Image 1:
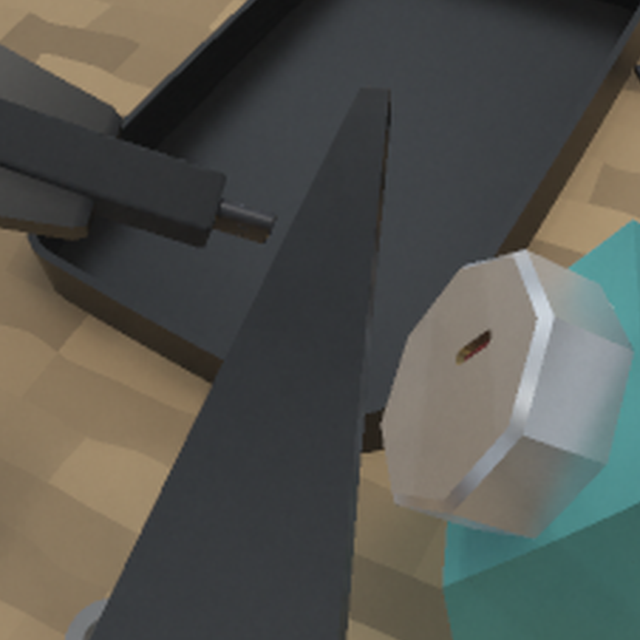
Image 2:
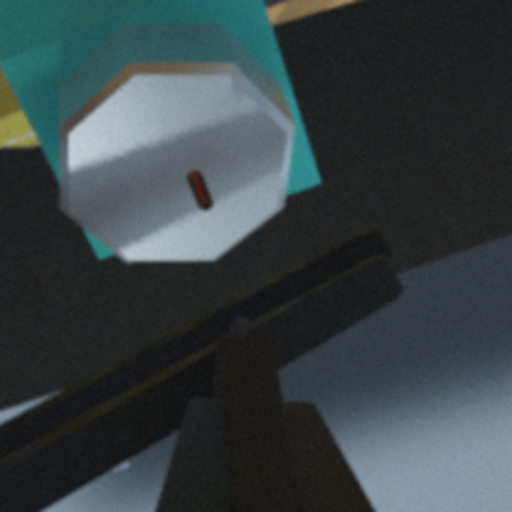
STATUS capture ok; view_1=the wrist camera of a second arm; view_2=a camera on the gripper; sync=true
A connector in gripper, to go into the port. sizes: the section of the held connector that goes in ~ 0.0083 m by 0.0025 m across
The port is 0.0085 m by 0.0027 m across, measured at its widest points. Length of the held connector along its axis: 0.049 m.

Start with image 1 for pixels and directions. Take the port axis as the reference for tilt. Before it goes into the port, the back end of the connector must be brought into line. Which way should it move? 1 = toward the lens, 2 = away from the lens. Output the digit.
1
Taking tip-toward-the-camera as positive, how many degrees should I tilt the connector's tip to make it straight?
-11 degrees
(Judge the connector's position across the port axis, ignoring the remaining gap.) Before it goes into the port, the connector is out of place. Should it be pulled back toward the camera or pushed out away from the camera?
Pushed out
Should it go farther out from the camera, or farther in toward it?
Farther out from the camera, 3.0 mm.
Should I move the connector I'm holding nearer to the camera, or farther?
I should move it farther.
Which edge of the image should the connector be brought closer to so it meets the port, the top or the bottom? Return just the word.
bottom
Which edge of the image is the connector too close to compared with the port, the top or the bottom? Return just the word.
top
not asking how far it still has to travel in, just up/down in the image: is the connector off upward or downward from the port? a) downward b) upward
b
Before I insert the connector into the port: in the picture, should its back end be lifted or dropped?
Lifted
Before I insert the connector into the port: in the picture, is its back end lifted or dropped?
Dropped
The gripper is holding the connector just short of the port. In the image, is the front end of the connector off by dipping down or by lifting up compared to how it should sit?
up
